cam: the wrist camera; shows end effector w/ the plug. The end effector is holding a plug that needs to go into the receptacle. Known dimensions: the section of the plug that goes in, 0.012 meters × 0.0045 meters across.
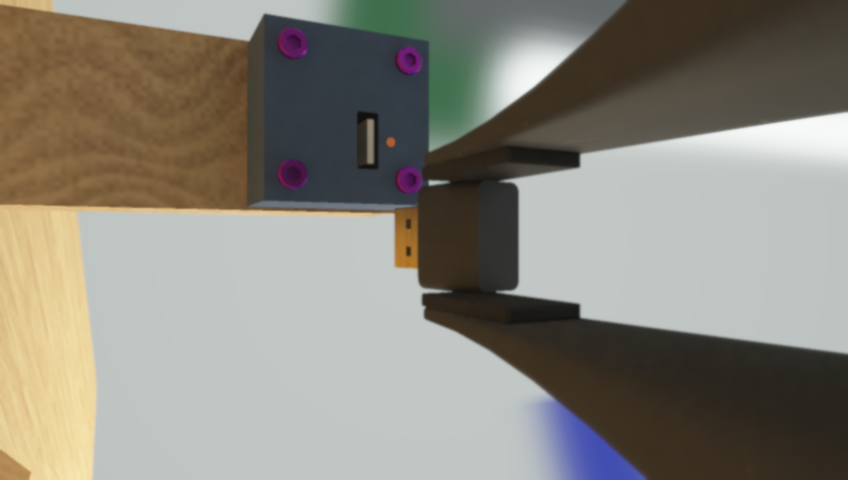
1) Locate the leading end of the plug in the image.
(403, 238)
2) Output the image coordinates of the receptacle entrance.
(367, 140)
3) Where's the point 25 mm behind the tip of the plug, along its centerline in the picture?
(481, 236)
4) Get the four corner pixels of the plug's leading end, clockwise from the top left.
(393, 208), (412, 209), (412, 267), (393, 267)
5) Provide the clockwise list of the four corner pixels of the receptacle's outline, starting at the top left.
(357, 110), (378, 113), (378, 169), (357, 168)
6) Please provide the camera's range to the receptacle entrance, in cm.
12.8 cm
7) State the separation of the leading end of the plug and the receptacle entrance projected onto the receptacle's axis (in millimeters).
9.6 mm
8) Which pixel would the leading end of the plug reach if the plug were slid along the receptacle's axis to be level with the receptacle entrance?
(385, 238)
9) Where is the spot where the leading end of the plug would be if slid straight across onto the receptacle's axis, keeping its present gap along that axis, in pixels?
(384, 133)
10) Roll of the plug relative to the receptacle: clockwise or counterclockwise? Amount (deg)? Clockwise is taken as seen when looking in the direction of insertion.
Clockwise, 0.2°
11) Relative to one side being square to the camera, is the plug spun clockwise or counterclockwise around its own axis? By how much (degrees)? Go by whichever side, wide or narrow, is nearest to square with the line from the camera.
Clockwise, 1.2°
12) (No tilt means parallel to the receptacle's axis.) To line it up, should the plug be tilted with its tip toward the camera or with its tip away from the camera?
Tilt it 7.7° with its tip away from the camera.
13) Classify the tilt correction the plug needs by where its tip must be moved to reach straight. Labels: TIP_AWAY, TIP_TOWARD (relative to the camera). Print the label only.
TIP_AWAY
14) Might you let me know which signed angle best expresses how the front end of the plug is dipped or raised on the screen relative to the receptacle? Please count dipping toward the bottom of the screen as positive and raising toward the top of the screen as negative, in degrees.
-1.7°
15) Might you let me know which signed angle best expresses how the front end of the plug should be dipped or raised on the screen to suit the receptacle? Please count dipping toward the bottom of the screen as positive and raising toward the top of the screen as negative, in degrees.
+1.7°
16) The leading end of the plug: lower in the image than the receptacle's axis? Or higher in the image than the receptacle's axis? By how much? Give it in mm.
Lower, 21.4 mm
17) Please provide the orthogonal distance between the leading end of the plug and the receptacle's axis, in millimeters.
21.5 mm
